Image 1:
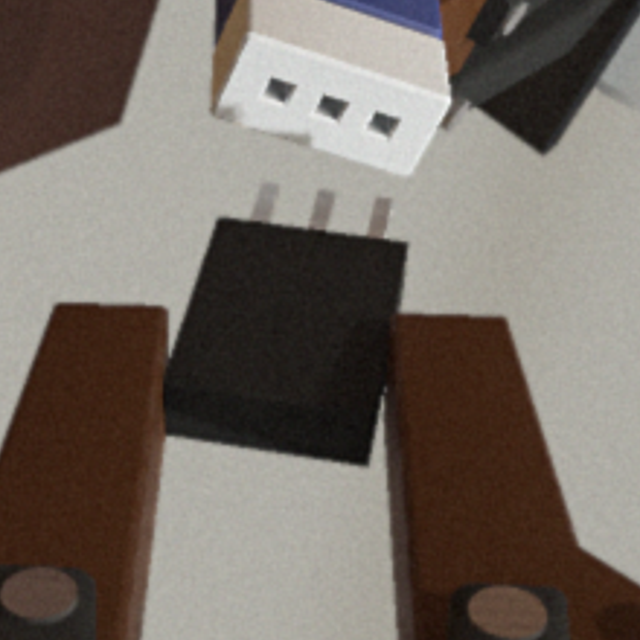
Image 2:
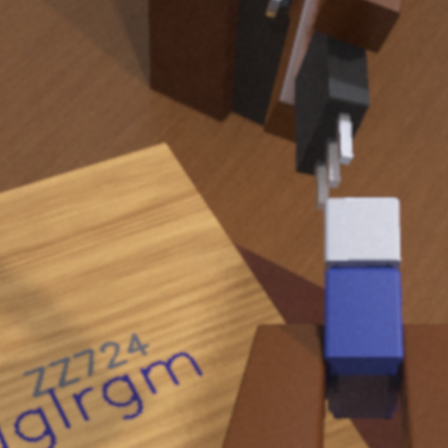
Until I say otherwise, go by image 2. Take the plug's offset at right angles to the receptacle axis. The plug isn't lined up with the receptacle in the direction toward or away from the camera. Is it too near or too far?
Too near

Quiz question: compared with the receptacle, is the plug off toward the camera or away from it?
Toward it

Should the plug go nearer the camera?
No

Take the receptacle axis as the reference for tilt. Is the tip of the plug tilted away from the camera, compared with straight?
No

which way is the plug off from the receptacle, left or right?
left

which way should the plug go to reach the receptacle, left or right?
right

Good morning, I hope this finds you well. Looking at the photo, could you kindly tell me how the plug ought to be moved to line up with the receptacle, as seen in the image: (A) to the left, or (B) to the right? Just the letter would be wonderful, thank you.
B

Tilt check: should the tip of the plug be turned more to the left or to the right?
left

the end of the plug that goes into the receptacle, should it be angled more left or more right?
left

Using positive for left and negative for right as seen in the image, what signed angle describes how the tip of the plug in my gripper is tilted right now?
-2°
